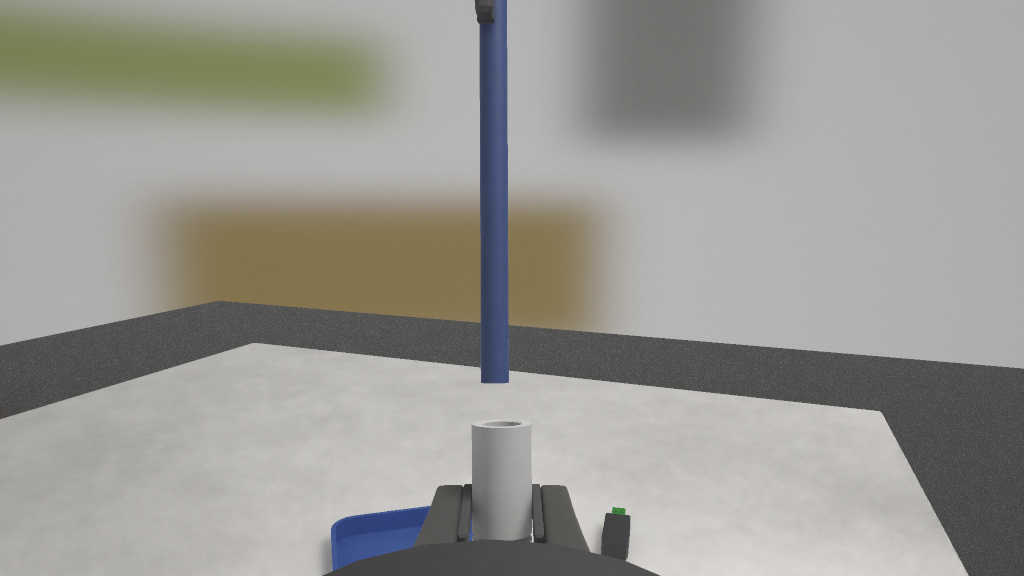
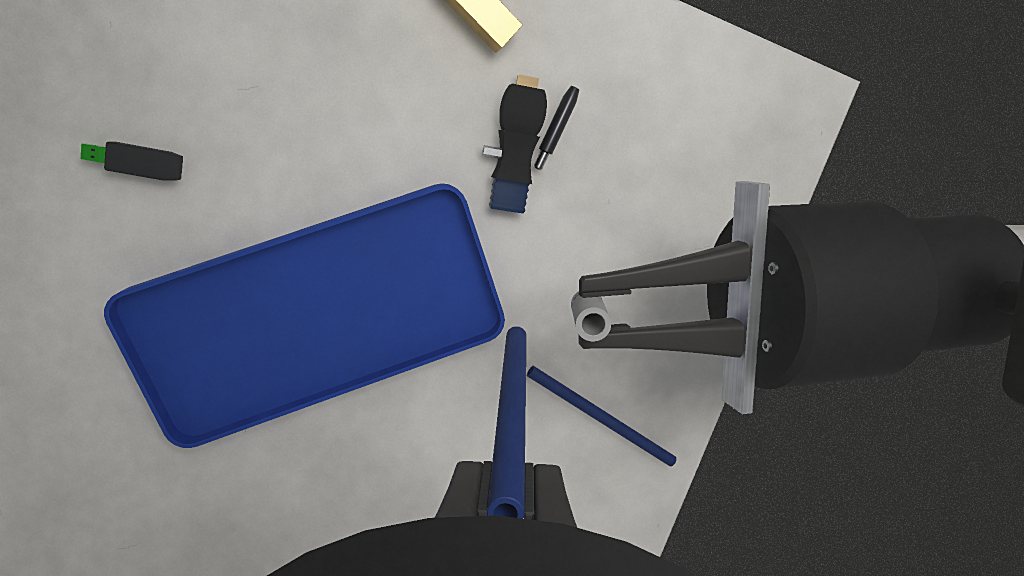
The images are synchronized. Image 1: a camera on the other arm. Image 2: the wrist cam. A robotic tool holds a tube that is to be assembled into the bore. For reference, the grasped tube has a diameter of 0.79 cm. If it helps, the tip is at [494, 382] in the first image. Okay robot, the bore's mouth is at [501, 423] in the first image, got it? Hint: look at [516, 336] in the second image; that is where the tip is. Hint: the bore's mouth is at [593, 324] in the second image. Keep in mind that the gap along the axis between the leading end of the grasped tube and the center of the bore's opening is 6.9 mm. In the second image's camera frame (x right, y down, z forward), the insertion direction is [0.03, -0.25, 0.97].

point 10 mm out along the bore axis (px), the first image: [501, 380]
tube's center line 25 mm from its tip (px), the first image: [494, 293]
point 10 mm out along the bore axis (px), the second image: [595, 332]
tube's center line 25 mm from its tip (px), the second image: [515, 357]
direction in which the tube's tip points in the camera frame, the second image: [0.03, -0.25, 0.97]
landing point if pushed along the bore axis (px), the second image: [516, 330]
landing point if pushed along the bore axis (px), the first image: [494, 407]
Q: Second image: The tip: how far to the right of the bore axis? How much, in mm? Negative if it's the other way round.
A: -30.5
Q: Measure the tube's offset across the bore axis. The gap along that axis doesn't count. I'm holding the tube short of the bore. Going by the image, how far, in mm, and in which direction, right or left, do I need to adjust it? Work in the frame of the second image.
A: 30.5 mm, right
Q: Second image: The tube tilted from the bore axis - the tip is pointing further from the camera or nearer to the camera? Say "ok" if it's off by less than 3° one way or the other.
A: ok
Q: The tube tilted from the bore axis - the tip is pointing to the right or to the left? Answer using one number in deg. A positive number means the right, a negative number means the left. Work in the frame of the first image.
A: 0
